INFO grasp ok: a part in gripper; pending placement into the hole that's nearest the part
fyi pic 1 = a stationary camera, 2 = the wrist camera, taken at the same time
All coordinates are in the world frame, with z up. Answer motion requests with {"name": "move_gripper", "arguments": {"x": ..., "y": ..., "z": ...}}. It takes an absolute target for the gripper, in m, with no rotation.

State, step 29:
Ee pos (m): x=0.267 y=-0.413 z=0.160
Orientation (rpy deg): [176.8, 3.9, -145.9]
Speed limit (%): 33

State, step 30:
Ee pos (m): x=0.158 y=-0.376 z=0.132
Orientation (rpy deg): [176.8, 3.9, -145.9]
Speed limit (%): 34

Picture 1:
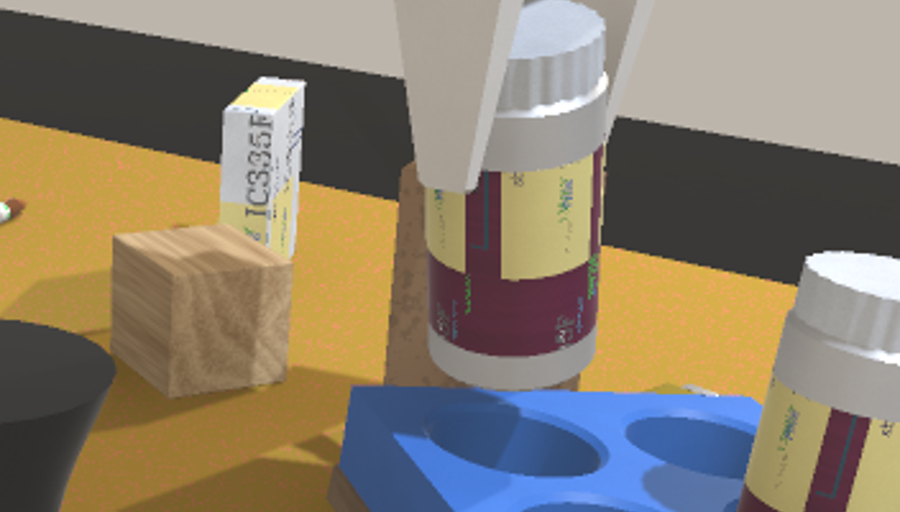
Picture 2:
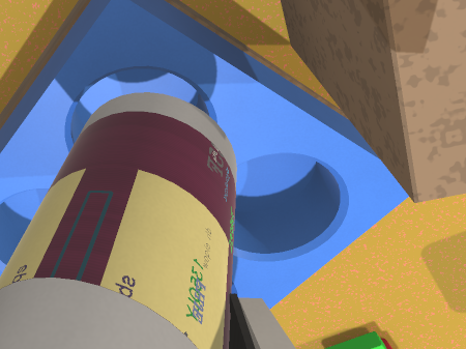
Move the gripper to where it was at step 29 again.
{"name": "move_gripper", "arguments": {"x": 0.267, "y": -0.413, "z": 0.160}}
